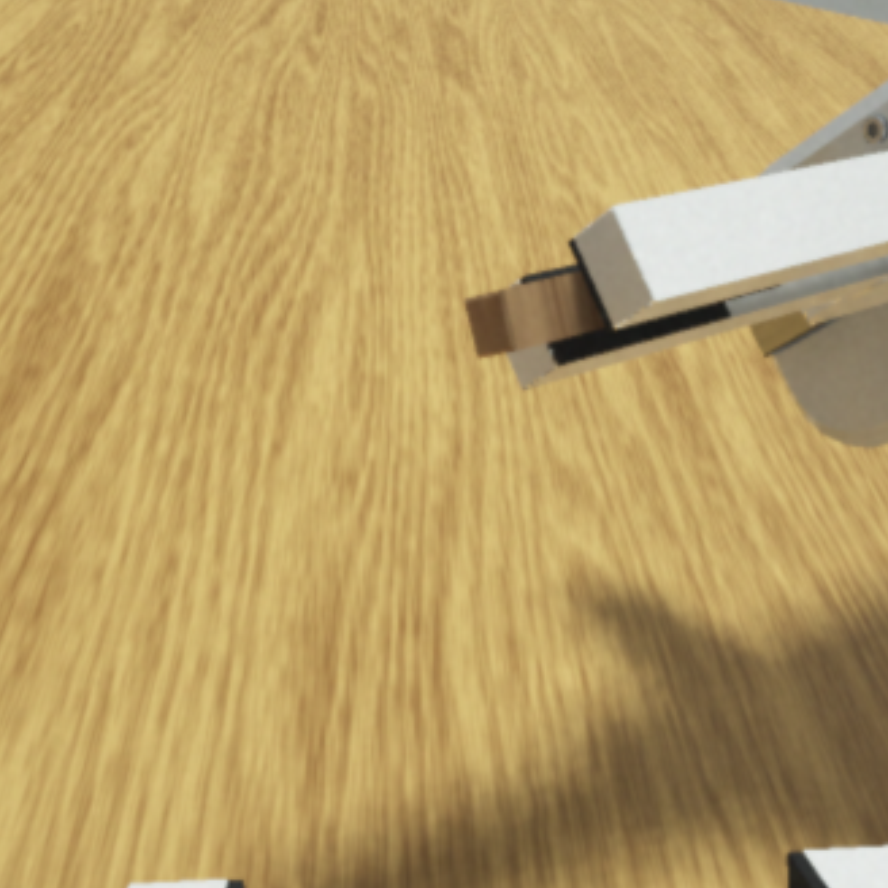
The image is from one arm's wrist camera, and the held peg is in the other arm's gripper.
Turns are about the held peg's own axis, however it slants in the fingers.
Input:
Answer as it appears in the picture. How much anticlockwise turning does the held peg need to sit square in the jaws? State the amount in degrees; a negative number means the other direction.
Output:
+16
